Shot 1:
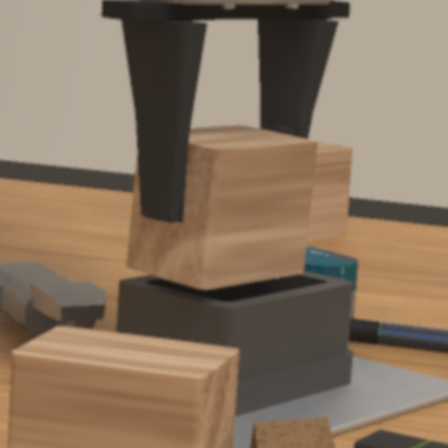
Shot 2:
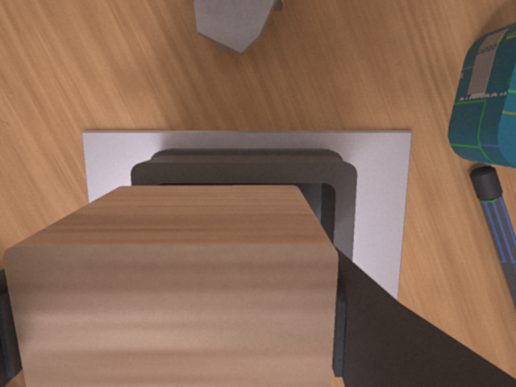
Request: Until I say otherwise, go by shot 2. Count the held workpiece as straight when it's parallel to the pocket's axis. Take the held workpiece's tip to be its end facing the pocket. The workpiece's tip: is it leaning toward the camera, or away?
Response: toward

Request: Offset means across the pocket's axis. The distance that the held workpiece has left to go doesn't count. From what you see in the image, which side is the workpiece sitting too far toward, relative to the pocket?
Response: The left
